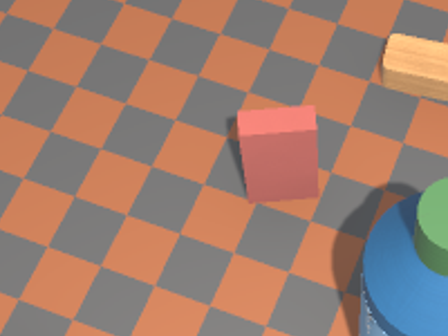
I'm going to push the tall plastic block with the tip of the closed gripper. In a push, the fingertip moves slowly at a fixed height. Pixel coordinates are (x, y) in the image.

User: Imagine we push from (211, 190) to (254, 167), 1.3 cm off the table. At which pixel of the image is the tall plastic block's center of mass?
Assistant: (280, 156)

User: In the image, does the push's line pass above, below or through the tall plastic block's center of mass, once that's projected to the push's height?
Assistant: Above it

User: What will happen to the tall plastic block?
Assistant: It slides, and turns clockwise by about 10° (seen from above).
